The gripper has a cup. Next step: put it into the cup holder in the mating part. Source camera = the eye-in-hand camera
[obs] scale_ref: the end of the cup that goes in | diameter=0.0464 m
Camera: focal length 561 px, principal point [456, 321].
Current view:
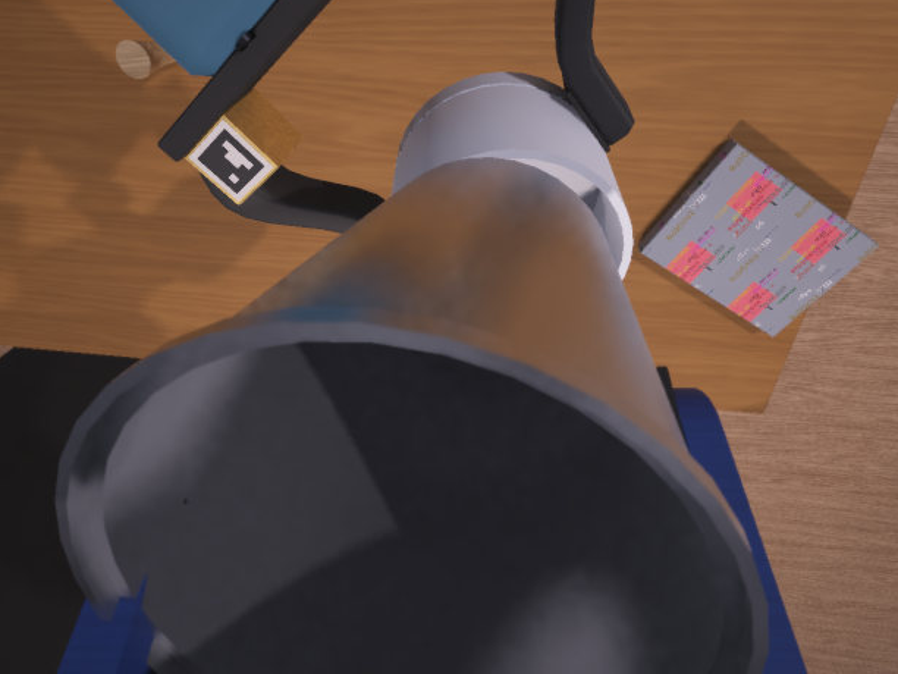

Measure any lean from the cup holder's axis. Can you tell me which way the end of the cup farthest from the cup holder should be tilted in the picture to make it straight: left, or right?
Right
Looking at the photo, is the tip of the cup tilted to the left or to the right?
To the right.
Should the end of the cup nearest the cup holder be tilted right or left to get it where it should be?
left
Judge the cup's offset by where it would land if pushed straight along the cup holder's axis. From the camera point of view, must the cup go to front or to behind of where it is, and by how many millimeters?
To behind, 10.5 mm
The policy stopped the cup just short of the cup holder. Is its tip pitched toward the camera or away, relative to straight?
Its tip is pitched away from the camera.
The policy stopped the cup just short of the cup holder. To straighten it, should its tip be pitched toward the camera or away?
Its tip should be pitched toward the camera.
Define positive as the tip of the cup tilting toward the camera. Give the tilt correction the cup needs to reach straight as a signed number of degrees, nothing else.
18
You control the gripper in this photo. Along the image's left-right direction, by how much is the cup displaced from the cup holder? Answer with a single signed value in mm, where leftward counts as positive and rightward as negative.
+4.6 mm
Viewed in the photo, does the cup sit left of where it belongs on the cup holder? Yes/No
Yes
